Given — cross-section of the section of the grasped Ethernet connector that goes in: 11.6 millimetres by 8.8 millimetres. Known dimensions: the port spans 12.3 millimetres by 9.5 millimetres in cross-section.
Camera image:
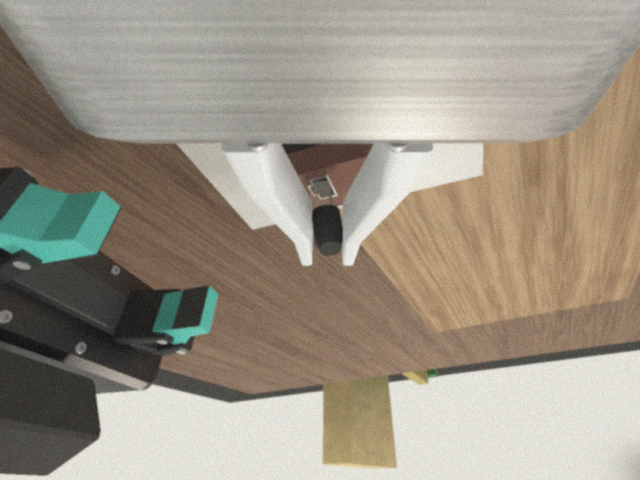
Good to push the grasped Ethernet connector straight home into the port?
Not yet. Swing the grasped Ethernet connector's rear end 7° to the left, pivoting on its tip. Turn it 20° anticlockwise, as seen from its rear end. Shift the grasped Ethernet connector 0.9 mm to the right and 1.7 mm further from the camera. Then slide it straight in.
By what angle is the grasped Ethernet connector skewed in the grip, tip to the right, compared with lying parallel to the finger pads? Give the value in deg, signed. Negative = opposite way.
-7
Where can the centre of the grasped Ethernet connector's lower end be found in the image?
[321, 189]
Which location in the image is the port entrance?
[323, 188]
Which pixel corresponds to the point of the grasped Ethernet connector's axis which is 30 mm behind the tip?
[329, 243]
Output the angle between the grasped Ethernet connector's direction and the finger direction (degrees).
91°
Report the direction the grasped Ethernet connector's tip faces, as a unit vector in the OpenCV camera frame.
[-0.12, -0.82, 0.56]
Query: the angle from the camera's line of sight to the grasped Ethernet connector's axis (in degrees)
47°
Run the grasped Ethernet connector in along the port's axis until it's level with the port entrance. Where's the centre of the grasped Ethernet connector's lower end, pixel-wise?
[321, 185]
